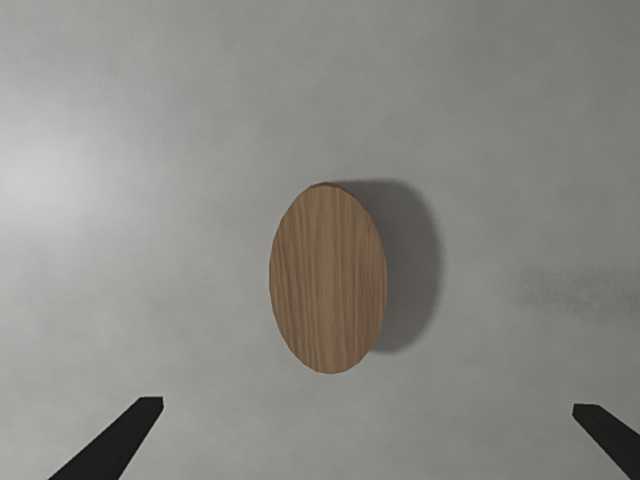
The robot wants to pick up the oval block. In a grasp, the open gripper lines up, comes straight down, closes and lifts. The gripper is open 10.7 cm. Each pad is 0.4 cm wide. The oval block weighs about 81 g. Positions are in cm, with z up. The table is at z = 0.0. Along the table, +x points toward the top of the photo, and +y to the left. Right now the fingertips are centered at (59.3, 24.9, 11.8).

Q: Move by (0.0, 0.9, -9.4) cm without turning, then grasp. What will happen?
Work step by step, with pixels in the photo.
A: Open fingertips: (225, 283) and (435, 285)
Their height above the table: 2.4 cm
Way in: clear.
The fingers overlap it by 0.6 cm from their tips.
Width at the pads: 5.8 cm
Once gripped, the pads press on it head-on.
Weight: about 81 g
Center of mass: (328, 276), 0.2 cm horizontally from the middle of where it's gripped
The pads can hold that.
Answer: It's held firmly, and lifts cleanly.

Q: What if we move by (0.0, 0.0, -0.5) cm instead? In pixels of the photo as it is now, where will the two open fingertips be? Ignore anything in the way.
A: (171, 390) and (560, 396)
